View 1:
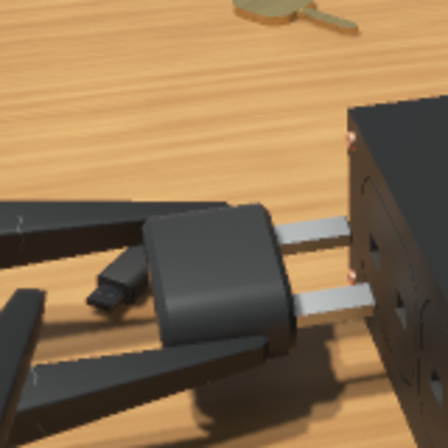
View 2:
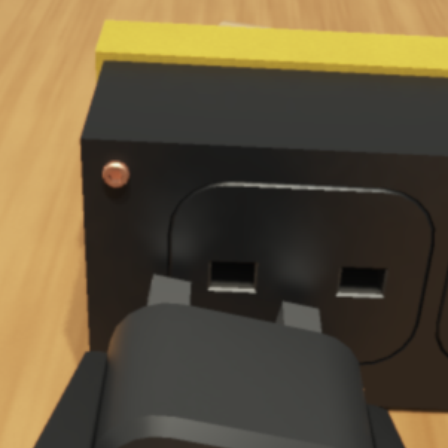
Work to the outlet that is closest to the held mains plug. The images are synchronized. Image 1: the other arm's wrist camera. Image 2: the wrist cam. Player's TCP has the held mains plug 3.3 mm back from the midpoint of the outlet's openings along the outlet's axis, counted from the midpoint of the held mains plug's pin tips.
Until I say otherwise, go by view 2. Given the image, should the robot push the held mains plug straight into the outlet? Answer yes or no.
No. Roll the held mains plug 11 deg counterclockwise, as seen from its back end. Shift the held mains plug 10.8 mm right and 1.4 mm to the near side. Then push it straight in.
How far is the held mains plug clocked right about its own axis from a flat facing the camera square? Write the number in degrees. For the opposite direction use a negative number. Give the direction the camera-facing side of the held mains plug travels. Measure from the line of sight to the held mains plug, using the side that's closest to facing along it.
+14
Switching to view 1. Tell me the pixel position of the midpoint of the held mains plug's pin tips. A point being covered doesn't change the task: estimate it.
(360, 263)
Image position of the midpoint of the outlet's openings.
(387, 279)
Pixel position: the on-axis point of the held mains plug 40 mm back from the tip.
(187, 290)
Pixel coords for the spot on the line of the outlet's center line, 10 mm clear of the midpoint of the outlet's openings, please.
(343, 286)
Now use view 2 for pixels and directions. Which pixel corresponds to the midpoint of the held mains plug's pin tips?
(234, 300)
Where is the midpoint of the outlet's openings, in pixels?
(297, 279)
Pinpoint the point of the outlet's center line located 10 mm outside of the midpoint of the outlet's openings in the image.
(300, 312)
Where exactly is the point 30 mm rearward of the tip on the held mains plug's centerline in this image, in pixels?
(234, 414)
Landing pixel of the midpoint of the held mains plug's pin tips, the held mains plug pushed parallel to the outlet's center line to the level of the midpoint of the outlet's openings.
(234, 289)
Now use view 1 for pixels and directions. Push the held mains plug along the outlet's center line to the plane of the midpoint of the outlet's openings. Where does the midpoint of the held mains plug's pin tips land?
(374, 261)
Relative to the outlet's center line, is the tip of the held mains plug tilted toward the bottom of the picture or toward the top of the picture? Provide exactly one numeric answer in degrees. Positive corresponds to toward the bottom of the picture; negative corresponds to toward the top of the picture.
0
